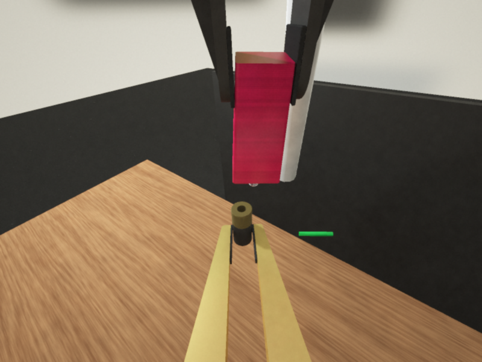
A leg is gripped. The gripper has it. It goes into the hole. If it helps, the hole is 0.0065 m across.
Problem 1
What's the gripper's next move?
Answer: Tilt the leg's upper end 2° to the left and 3° further from the camera, pivoting on its tip. Shift the leg 8.1 mm to the left and 1.2 mm further from the camera. Then slide it straight in.

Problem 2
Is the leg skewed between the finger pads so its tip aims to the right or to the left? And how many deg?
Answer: Left, 2°
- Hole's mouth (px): (241, 208)
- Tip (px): (253, 183)
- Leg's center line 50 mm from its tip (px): (259, 103)
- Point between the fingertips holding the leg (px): (259, 98)
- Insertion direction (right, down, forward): [0.03, 0.78, 0.63]
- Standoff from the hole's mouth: 24.3 mm
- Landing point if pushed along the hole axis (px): (253, 209)
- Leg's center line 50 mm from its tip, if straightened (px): (254, 101)
